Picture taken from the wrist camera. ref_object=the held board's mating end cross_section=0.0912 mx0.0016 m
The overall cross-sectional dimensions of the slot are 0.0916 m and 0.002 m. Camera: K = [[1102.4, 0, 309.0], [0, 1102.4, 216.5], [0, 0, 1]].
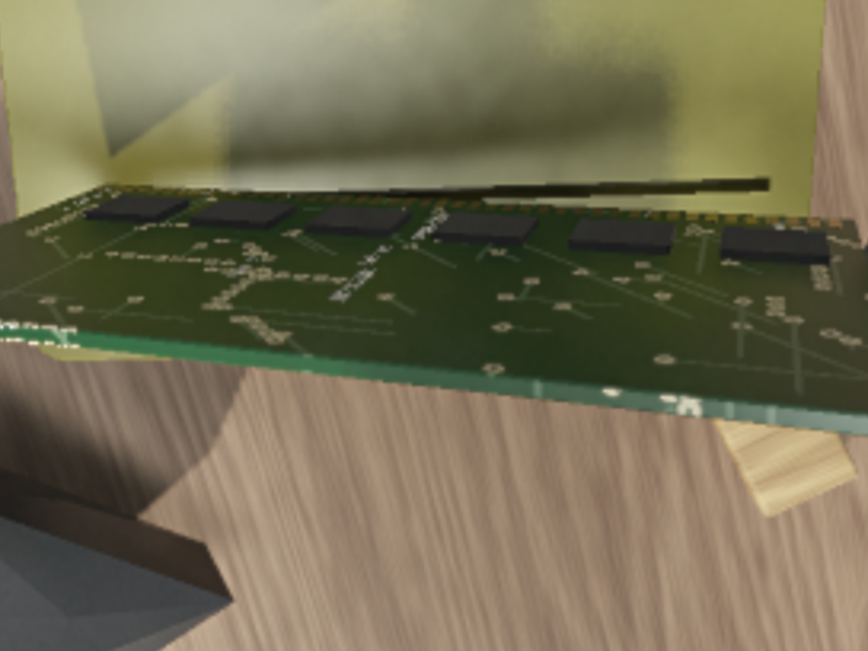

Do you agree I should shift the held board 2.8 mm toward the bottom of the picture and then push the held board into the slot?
Not yet. Tilt the held board's back end 18.9 degrees right, pivoting on its leading end. Then make that move, and guide it straight in.
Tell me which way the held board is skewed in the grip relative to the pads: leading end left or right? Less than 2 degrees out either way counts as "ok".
right
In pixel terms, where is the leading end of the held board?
(433, 205)
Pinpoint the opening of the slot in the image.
(426, 194)
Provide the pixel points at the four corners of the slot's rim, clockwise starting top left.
(107, 197), (755, 177), (754, 192), (108, 211)
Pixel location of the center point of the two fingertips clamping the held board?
(343, 270)
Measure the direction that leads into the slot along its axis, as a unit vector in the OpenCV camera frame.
[0.05, -0.25, 0.97]
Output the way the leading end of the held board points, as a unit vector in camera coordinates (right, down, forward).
[0.37, -0.24, 0.90]
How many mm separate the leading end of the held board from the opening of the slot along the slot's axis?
Can't tell exactly when looking along the axis: probably 12 to 28 mm. A side view would help.
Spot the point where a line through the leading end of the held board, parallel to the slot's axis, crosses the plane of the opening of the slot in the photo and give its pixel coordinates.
(425, 174)
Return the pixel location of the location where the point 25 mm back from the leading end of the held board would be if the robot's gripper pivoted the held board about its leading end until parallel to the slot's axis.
(449, 267)
